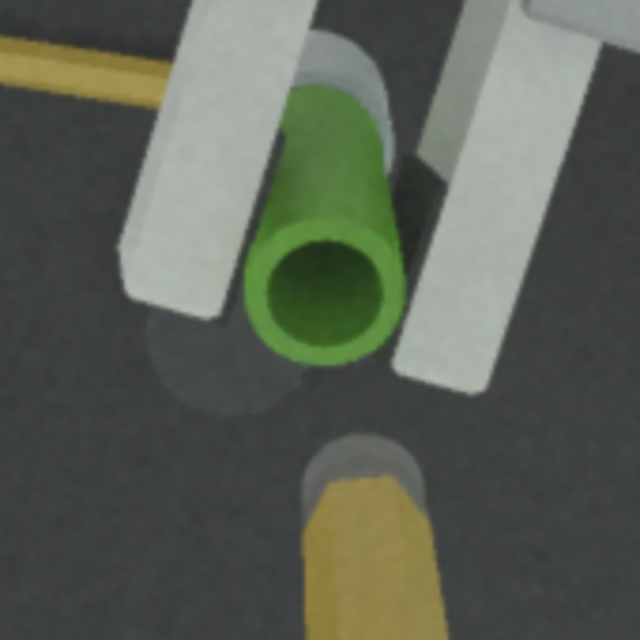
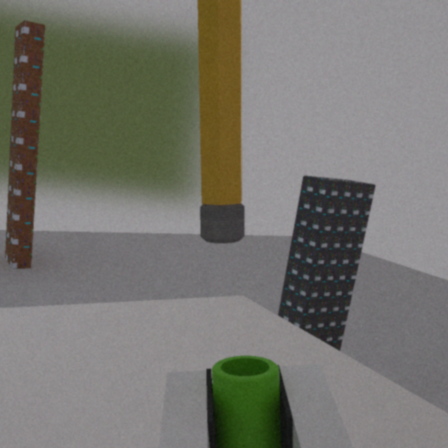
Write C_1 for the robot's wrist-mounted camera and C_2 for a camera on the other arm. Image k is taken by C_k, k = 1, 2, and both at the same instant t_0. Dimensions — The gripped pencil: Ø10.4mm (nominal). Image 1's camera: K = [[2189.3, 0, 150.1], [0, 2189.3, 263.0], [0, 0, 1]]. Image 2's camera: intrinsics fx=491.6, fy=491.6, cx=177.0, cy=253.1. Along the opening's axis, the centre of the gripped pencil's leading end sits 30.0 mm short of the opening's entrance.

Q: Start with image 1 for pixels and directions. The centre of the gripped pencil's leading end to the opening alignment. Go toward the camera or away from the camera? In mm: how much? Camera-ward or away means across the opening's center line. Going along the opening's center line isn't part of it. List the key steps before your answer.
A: Image 1: leading end at (362, 485), opening at (324, 294)
Image 2: leading end at (222, 239), opening at (245, 366)
Let g be the gap along the axis, d the offset away from image 1's camera, and s the offset to the right in image 1
s ≈ 1.8 mm
In image 1 it looks 16.7 mm out along the axis: 0.4 g + 0.92 d - 0.01 s = 16.7
In image 2 it looks 29.4 mm out along the axis: 0.93 g + 0.33 d - 0.16 s = 29.4
Solving: g = 30.1 mm, d = 5.1 mm
=> Toward, 5.1 mm

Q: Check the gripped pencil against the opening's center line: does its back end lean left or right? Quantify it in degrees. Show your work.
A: Leading end at (362, 485)
20 mm back along its center line: (372, 589)
If it were straight, that would be at (374, 607)
The difference has a component of 1.1 px left
At about 12.9 px/mm, that's 1.1 / 12.9 = 0.1 mm
Its back end leans asin(0.1 / 20) = 0° that way
=> 0°

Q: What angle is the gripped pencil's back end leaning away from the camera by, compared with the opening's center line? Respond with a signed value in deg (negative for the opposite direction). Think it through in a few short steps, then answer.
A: Leading end at (362, 485)
20 mm back along its center line: (372, 589)
If it were straight, that would be at (374, 607)
The difference has a component of 17.8 px toward the camera
At about 11.12 px/mm, that's 17.8 / 11.12 = 1.6 mm
Its back end leans asin(1.6 / 20) = 5° that way, so its leading end points away from the camera
=> -5

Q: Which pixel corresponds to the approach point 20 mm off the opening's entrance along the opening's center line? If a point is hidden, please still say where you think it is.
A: (332, 382)

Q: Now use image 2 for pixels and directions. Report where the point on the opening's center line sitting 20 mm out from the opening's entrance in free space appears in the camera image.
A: (241, 284)

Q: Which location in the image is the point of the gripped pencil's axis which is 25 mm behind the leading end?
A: (221, 131)

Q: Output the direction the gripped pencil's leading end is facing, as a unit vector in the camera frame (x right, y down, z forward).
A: [0.03, 0.98, 0.22]

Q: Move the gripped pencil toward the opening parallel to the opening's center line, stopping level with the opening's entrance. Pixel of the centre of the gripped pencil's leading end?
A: (228, 361)

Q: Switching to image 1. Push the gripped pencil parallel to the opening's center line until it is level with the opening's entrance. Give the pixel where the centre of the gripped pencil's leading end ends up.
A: (347, 340)

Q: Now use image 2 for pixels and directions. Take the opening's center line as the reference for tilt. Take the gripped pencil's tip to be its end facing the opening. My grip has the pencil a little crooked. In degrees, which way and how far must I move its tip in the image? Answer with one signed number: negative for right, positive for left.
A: -2°

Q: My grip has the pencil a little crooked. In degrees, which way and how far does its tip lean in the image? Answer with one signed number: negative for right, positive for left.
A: 2°
